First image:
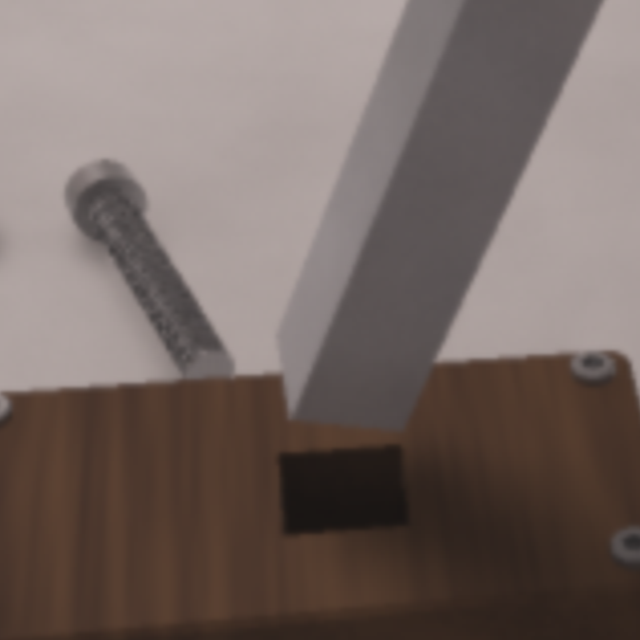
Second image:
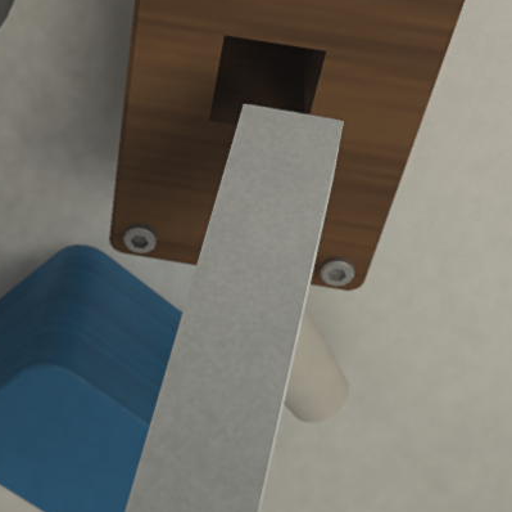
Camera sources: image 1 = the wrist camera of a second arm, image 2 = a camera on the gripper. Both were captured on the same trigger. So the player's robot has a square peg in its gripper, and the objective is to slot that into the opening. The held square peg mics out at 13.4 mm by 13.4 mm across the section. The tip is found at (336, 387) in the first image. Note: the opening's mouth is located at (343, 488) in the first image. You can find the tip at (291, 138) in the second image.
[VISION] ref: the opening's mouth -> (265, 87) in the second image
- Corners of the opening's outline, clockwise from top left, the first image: (277, 453), (401, 444), (410, 525), (281, 536)
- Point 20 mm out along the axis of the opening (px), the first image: (332, 356)
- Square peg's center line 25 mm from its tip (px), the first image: (403, 232)
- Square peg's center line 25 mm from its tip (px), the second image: (252, 292)
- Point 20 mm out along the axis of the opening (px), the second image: (261, 164)
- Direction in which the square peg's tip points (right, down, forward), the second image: [0.28, -0.83, 0.48]
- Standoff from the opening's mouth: 12.2 mm
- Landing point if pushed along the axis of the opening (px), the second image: (291, 92)
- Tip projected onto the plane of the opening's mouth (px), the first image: (343, 467)
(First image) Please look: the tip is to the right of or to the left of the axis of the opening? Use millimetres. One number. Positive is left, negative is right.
-0.2
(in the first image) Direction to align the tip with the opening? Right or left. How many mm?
Left, 0.2 mm
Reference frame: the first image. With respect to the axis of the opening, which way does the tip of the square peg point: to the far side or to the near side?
Far side
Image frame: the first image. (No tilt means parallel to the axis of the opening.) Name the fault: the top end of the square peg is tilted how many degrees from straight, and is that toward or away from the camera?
7 degrees toward the camera
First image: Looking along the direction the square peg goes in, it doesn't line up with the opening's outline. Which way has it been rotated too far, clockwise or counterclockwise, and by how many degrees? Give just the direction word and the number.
counterclockwise 6
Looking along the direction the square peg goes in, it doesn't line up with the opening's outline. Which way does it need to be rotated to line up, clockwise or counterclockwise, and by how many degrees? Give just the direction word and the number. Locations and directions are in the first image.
clockwise 6
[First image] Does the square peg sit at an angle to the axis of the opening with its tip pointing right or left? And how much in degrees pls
Left, 20 deg
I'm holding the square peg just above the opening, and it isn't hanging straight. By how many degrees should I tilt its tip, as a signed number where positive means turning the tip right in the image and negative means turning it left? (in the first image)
20°
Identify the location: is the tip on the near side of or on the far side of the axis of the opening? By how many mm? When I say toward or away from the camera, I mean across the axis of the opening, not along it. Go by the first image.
Far side, 4.0 mm
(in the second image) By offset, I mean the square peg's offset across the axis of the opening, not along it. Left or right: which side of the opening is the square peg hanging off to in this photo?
right
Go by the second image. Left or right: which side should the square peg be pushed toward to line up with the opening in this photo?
left
